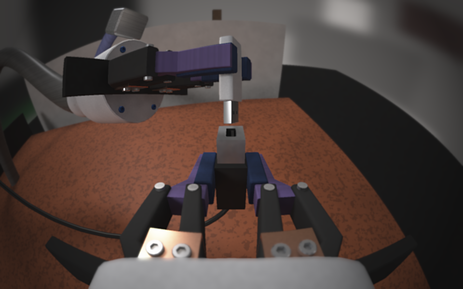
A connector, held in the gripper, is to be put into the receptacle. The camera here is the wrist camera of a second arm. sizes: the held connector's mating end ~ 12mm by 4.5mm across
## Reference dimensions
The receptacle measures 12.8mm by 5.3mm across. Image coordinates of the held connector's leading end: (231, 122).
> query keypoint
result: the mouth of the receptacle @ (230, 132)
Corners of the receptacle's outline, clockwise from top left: (226, 128), (235, 128), (236, 136), (225, 136)
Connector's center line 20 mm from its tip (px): (231, 87)
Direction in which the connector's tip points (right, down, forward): [0.01, 0.98, 0.19]
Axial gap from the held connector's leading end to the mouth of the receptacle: 3.6 mm
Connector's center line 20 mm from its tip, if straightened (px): (231, 86)
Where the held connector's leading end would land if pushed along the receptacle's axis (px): (231, 129)
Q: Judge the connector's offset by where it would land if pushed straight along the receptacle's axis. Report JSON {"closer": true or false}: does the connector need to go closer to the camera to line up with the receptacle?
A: {"closer": true}
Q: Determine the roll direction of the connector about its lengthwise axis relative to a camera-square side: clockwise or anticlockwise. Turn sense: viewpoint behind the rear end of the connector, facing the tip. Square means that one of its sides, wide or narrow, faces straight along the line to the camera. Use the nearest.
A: Clockwise
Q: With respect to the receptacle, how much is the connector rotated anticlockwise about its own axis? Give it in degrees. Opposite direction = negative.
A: -21
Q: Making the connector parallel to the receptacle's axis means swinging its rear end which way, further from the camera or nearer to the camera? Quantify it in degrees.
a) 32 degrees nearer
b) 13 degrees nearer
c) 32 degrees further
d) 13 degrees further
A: b
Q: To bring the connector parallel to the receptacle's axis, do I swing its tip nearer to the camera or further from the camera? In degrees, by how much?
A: 13 degrees further
